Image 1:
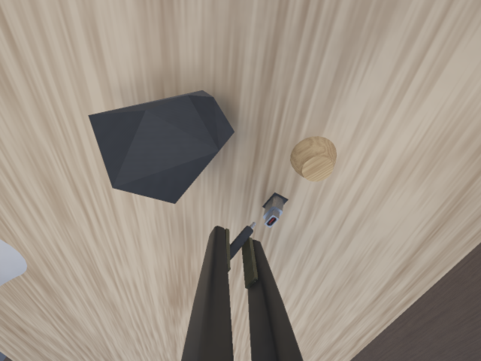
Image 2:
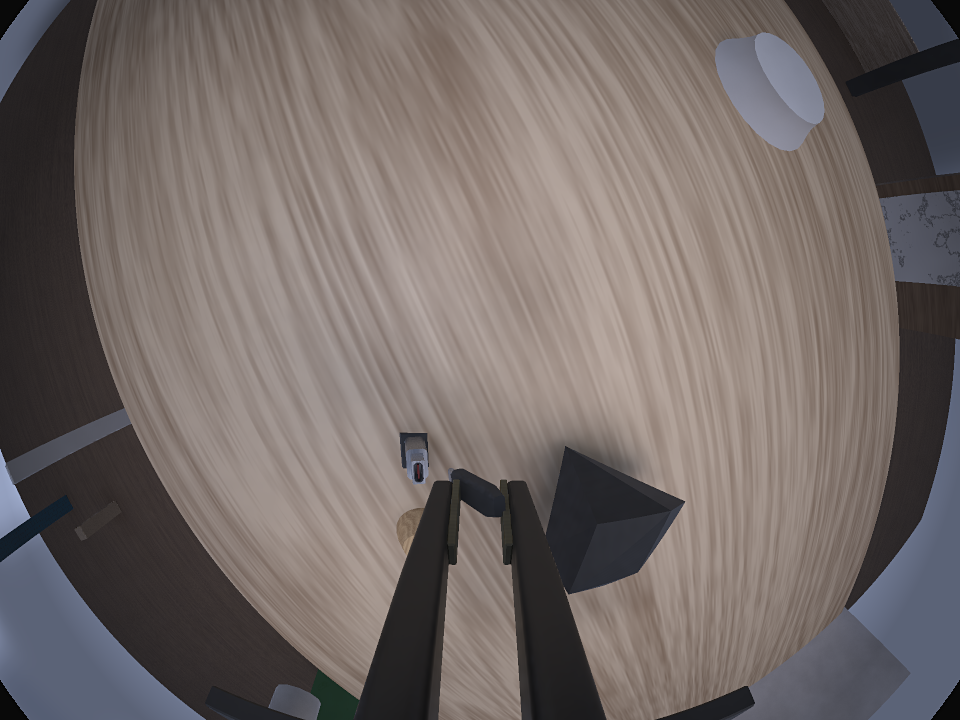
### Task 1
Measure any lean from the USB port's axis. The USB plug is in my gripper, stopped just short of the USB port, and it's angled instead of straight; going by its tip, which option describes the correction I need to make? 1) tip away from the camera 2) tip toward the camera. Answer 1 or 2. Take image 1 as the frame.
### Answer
1

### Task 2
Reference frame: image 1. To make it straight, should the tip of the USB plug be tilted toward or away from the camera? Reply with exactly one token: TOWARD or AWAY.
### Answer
AWAY

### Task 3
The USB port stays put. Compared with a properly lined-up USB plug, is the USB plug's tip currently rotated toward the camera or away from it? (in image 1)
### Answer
The tip is rotated 4° toward the camera.

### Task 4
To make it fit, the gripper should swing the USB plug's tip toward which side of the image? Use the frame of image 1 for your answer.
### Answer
Left

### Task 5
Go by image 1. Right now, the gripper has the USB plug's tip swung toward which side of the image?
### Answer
Right

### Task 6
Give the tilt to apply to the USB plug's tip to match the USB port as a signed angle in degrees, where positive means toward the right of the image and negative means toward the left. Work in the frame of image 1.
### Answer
-19°

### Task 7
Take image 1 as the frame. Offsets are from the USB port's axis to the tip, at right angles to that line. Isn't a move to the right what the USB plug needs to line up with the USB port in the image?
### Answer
Yes

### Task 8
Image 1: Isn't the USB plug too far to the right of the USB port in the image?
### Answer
No

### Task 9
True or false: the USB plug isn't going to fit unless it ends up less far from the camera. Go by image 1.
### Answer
False

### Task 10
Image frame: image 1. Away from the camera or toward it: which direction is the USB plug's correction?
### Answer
Away from the camera.

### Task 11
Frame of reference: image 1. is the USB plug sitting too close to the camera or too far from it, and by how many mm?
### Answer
too close to the camera, 2.7 mm
